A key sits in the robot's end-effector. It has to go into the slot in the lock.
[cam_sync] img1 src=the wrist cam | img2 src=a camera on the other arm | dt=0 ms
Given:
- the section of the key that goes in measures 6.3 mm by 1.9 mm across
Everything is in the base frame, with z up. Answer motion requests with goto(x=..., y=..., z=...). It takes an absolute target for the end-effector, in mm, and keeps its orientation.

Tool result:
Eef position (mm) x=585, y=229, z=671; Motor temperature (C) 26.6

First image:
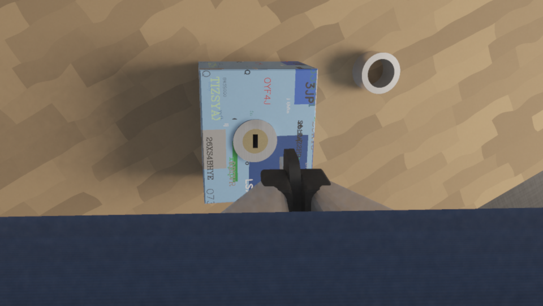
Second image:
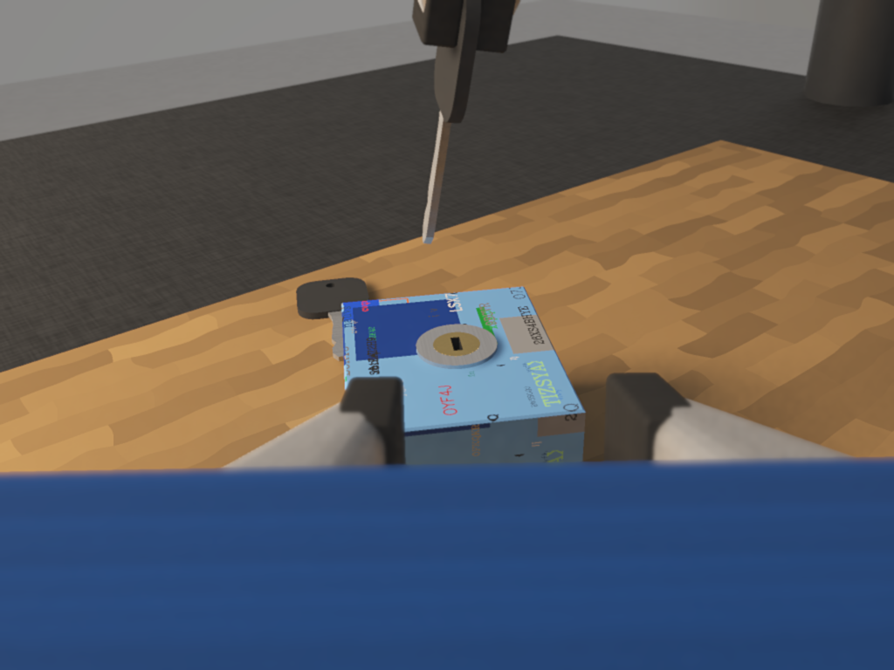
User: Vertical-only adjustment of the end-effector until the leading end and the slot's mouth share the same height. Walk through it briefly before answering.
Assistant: Now at x=585, y=229, z=671
Move by x=0, y=0, z=-29
x: 585 + 0 = 585
y: 229 + 0 = 229
z: 671 - 29 = 642
Answer: goto(x=585, y=229, z=642)

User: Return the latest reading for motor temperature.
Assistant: 26.6 C
